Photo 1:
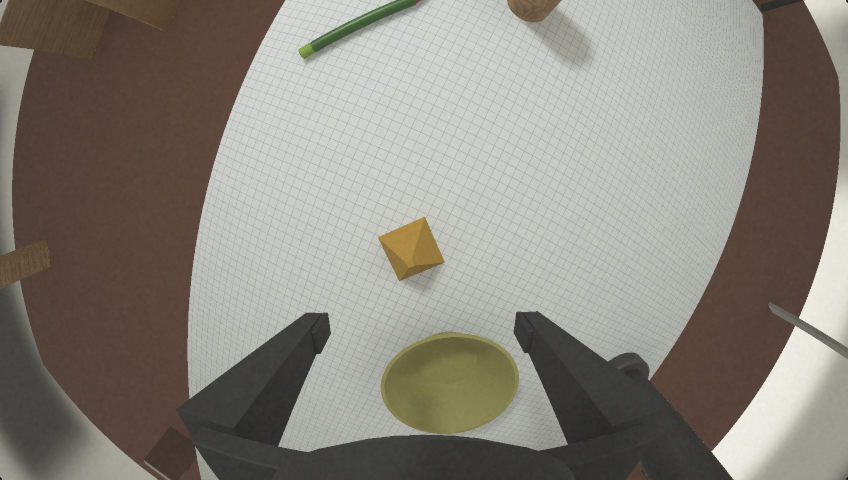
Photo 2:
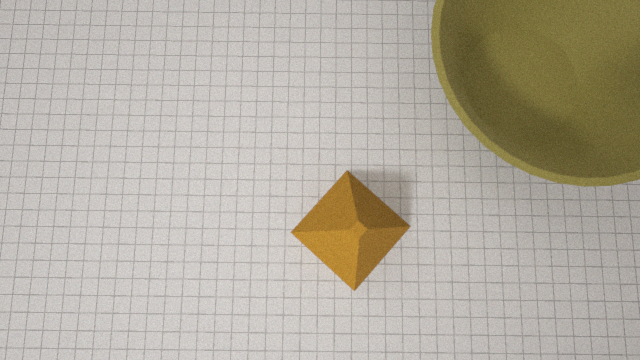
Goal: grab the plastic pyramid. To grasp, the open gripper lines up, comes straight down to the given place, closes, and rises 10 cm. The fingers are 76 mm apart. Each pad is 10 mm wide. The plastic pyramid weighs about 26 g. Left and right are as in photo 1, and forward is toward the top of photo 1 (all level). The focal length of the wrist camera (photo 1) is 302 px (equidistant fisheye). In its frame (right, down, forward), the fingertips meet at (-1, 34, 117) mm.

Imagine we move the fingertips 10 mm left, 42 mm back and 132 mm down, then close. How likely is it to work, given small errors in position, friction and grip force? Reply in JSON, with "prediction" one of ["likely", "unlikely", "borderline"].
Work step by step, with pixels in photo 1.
Open fingertips: (366, 290) and (454, 290)
Their height above the table: 15 mm
Way in: clear.
Between the pads: nothing. They close 8 mm to the side of it.
Answer: {"prediction": "unlikely"}

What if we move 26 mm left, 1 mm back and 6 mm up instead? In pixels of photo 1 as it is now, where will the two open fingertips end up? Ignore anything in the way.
(269, 327) and (454, 333)
